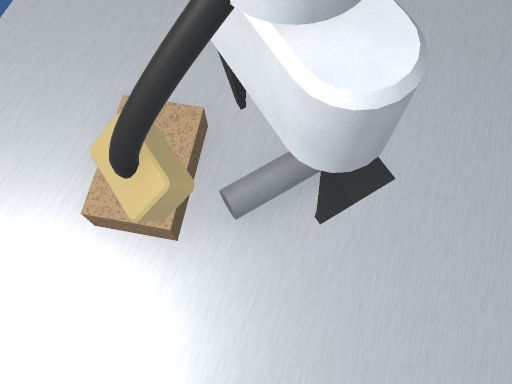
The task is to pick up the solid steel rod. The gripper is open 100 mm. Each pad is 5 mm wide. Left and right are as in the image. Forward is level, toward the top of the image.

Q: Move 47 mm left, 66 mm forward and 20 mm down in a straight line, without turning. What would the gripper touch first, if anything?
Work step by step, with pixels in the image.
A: Path of the gripper's tip: (278, 159) to (219, 98)
Height above the table: 51 mm to 31 mm
Nothing is in the way.
Answer: Nothing
